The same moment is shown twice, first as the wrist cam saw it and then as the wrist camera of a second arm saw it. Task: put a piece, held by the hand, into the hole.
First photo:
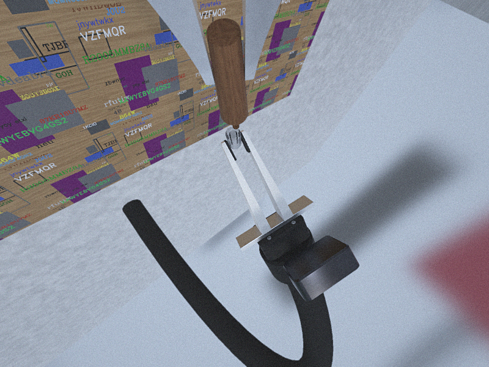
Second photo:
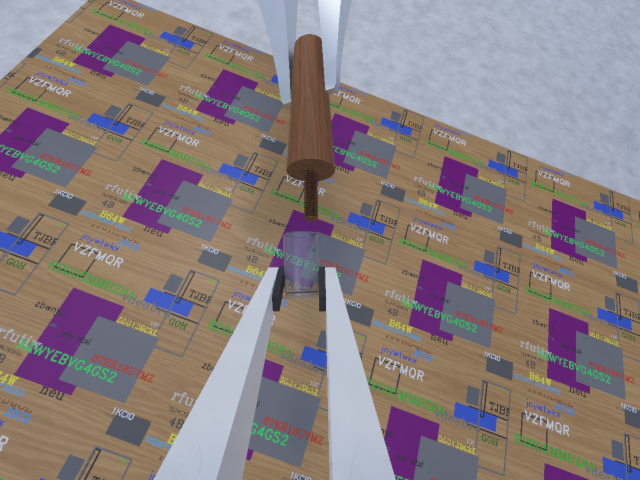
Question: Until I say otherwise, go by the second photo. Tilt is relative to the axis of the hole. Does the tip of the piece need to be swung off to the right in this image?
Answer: Yes.

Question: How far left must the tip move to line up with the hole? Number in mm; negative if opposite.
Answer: 4.7

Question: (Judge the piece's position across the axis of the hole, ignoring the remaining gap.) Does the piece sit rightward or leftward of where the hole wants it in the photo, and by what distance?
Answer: Rightward, 4.7 mm

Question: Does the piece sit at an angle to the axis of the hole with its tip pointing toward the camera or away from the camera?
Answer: toward

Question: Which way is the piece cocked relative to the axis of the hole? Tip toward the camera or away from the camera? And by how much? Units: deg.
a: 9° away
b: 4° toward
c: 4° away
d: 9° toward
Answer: b
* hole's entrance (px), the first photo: (233, 133)
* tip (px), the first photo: (236, 126)
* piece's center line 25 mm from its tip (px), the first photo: (233, 110)
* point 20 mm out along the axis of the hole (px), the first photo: (231, 124)
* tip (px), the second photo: (311, 219)
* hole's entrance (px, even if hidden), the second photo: (300, 234)
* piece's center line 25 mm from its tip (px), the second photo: (310, 165)
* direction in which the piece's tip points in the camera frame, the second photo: [0.01, 0.96, -0.27]
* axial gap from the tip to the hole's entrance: 6.8 mm
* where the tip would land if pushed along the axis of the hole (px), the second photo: (311, 235)
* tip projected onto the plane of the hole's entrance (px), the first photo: (236, 129)
